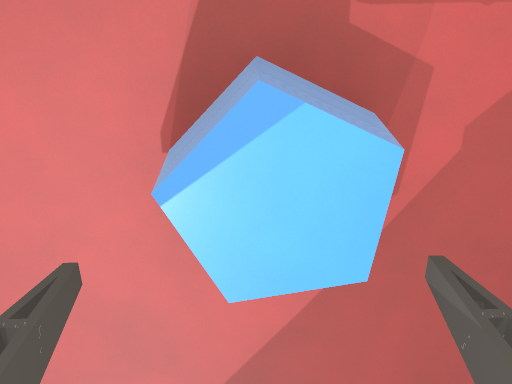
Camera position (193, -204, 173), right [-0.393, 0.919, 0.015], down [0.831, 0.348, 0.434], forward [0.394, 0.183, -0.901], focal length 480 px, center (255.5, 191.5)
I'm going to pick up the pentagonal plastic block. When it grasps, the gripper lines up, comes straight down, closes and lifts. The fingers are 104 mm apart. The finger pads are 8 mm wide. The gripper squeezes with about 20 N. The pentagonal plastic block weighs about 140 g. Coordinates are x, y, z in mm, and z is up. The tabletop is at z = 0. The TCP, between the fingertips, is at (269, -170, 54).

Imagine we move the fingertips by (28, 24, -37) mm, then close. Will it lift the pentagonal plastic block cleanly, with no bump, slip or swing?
No

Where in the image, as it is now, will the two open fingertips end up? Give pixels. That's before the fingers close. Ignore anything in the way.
(149, 291) and (408, 286)

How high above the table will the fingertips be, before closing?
17 mm

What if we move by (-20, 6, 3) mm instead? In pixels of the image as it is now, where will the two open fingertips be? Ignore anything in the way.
(117, 232) and (486, 225)

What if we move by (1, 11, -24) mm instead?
(131, 245) and (428, 239)

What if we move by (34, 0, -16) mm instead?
(69, 321) and (360, 315)
